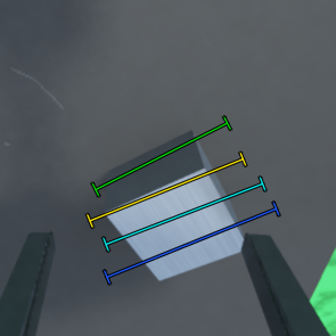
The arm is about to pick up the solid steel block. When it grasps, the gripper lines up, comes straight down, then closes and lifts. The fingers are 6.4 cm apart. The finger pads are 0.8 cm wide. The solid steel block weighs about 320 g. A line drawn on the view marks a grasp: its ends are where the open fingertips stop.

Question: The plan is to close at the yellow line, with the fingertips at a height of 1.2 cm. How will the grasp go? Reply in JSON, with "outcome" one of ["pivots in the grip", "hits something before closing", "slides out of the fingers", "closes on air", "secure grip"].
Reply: {"outcome": "secure grip"}
